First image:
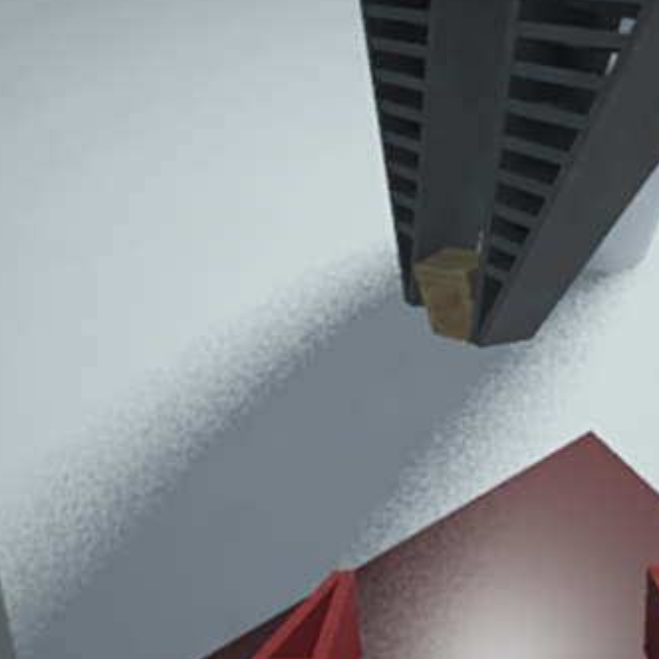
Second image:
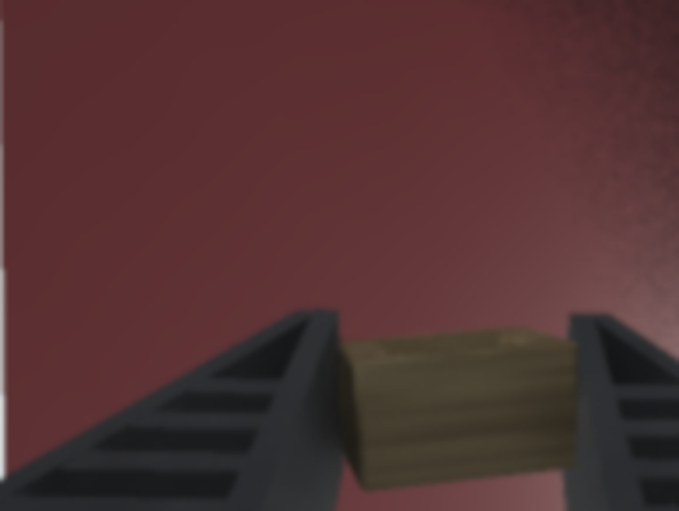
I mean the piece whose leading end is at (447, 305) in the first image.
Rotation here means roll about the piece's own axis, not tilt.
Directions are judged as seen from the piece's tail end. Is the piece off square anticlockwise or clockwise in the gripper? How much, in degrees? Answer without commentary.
Clockwise, 13°
